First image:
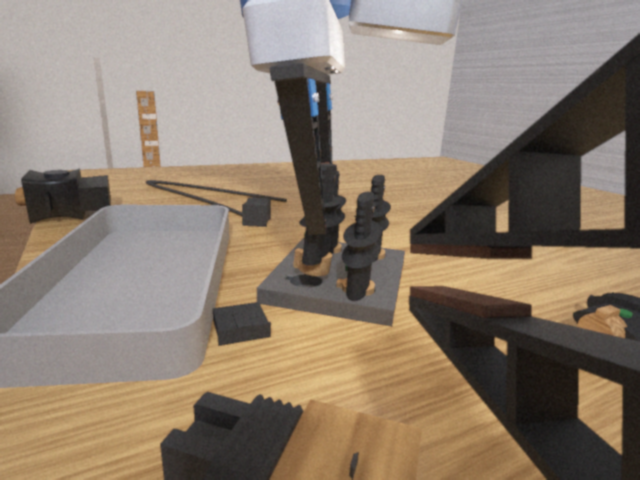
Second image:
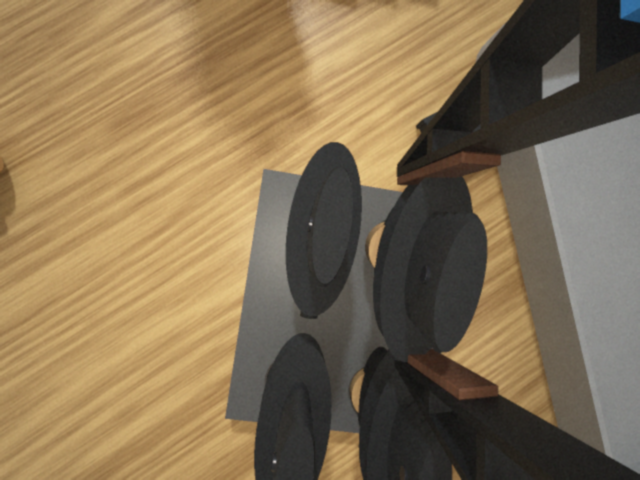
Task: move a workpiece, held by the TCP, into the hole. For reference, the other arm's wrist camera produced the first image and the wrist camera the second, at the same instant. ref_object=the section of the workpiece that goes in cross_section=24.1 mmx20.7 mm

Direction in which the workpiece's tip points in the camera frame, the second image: [-0.01, -0.10, 0.99]
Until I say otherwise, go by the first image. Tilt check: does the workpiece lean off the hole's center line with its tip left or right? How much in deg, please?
5° left
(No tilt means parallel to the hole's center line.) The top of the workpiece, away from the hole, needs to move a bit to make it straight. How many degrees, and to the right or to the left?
5° to the left
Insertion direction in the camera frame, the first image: [-0.05, 0.94, 0.34]
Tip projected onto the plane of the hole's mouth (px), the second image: (385, 246)
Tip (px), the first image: (313, 270)
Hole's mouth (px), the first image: (306, 279)
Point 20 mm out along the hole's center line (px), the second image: (413, 244)
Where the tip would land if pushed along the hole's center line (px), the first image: (313, 279)
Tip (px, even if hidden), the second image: (390, 246)
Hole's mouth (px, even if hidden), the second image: (397, 244)
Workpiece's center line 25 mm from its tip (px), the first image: (318, 233)
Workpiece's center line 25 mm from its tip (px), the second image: (406, 255)
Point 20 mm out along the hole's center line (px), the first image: (307, 251)
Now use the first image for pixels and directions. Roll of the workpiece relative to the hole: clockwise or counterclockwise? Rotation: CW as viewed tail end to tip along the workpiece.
Clockwise
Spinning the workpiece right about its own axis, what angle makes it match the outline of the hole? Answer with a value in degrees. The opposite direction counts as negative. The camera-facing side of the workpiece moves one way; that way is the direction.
3
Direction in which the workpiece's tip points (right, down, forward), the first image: [-0.13, 0.96, 0.24]
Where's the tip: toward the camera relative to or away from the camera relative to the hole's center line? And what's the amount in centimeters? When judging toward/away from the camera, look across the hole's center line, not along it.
0.0 cm
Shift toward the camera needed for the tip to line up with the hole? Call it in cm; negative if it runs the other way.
0.0
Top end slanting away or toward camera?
away
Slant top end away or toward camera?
toward
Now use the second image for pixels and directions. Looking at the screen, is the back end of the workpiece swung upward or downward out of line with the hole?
downward
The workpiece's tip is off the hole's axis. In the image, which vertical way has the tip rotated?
Up
